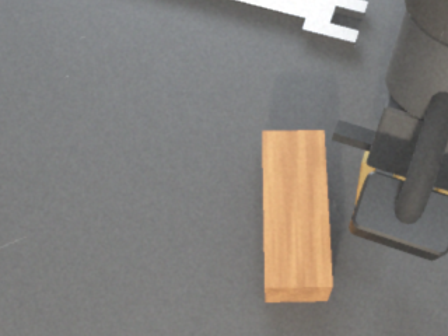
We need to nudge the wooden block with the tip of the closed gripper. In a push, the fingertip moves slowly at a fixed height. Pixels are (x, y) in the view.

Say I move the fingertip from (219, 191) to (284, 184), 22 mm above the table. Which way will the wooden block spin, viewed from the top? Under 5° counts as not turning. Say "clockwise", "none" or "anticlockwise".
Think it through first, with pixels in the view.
In the view, it goes mostly right.
The center of mass is at (294, 216).
The push's line passes above the center of mass.
Pushing right, above the center of mass, turns it clockwise.
Answer: clockwise
